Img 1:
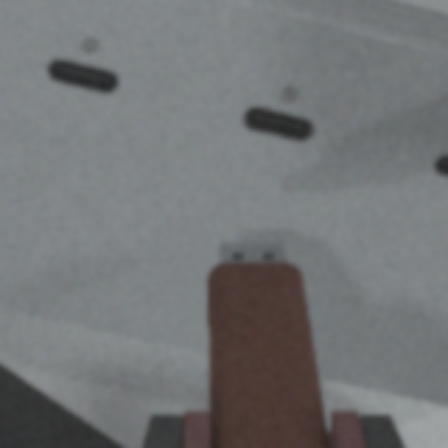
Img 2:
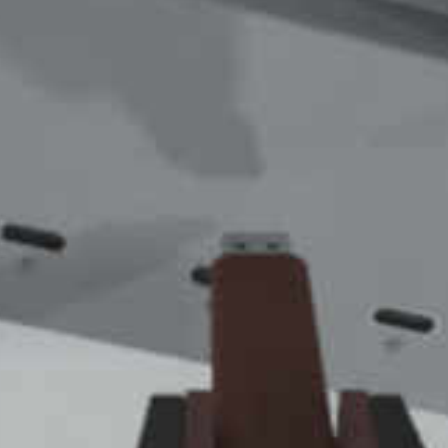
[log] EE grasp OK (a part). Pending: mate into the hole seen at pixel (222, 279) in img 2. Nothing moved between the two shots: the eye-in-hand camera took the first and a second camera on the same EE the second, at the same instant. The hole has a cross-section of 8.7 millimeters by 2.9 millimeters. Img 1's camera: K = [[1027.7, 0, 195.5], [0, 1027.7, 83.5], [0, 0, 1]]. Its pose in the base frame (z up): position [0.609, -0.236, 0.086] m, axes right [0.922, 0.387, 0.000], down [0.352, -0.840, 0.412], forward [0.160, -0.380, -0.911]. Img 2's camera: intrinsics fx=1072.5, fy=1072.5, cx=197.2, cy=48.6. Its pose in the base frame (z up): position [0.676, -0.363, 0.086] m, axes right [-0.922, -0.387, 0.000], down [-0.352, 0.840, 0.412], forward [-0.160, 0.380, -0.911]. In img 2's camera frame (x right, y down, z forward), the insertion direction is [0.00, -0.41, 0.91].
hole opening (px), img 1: (278, 124)
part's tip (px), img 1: (251, 249)
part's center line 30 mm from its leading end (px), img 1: (267, 424)
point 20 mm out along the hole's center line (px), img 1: (292, 207)
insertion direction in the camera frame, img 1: [0.00, -0.41, 0.91]
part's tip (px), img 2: (255, 239)
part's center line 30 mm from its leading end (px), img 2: (271, 425)
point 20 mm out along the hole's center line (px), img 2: (226, 386)
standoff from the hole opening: 9.1 mm
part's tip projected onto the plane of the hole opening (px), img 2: (251, 197)
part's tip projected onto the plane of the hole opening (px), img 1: (248, 210)

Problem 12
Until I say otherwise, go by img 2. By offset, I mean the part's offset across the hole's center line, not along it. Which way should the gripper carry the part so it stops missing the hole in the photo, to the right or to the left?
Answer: It should carry it to the left.

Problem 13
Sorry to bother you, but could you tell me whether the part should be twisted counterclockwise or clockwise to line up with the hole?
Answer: Clockwise

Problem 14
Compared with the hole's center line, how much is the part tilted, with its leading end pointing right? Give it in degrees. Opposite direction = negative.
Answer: 0

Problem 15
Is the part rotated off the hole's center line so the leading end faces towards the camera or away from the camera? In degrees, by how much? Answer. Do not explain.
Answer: 0°

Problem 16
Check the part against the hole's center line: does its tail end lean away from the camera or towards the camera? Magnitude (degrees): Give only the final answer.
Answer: 0°

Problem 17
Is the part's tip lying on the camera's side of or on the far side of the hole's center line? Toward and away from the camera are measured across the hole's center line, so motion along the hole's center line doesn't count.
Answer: camera's side

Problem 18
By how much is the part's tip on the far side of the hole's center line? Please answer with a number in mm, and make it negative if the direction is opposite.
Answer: -12.3
